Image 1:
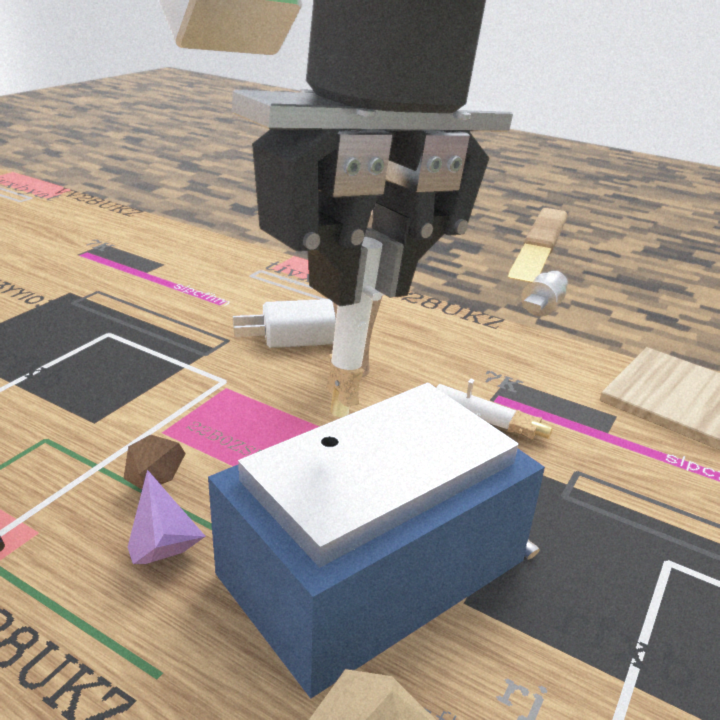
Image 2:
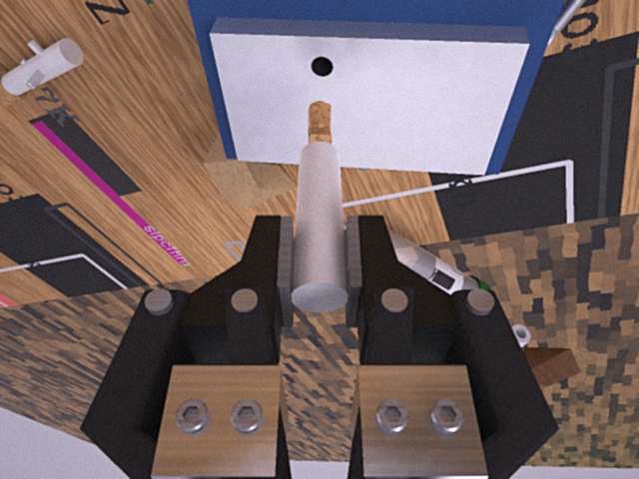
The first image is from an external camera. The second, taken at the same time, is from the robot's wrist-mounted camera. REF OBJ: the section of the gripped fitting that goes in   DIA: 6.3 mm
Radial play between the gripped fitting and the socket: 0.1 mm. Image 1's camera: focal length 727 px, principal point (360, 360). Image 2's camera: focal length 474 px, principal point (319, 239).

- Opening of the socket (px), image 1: (329, 441)
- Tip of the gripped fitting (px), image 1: (339, 412)
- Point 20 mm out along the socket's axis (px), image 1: (331, 395)
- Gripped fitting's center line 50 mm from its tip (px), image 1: (358, 276)
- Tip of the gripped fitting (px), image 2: (319, 109)
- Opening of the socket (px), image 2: (322, 66)
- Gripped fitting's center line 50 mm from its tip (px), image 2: (319, 253)
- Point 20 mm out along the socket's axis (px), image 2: (313, 109)
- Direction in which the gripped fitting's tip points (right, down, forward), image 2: [0.00, -0.79, 0.62]
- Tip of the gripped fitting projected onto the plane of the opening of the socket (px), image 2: (325, 78)
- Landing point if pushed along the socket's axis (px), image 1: (338, 446)

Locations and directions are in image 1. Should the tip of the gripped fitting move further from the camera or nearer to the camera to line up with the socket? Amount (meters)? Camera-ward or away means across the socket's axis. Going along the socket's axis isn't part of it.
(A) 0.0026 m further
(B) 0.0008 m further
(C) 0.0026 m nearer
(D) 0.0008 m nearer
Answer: A

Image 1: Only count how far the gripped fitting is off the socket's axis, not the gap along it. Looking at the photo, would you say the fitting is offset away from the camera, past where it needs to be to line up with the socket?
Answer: No

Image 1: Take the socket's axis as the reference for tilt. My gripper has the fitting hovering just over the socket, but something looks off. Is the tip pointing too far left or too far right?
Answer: Too far left.

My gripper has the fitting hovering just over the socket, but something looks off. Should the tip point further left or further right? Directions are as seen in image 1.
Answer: Further right.

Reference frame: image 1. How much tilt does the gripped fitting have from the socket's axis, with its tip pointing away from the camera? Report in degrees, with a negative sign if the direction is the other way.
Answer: -4

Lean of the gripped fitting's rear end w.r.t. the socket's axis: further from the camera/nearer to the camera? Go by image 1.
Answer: Further

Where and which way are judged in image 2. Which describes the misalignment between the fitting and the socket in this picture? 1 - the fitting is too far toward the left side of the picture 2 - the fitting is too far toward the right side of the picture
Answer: 2
